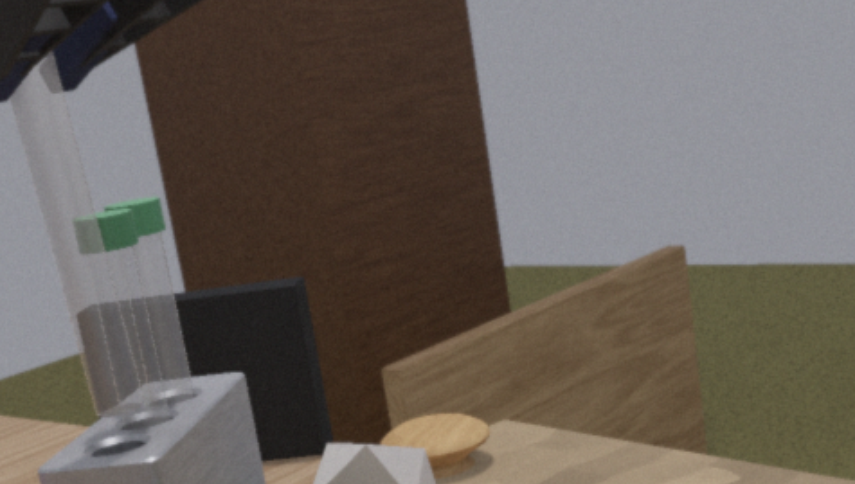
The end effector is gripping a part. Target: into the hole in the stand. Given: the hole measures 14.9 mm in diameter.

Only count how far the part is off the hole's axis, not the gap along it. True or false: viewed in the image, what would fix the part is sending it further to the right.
False

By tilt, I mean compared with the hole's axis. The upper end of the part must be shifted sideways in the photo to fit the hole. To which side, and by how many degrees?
Right, 2°
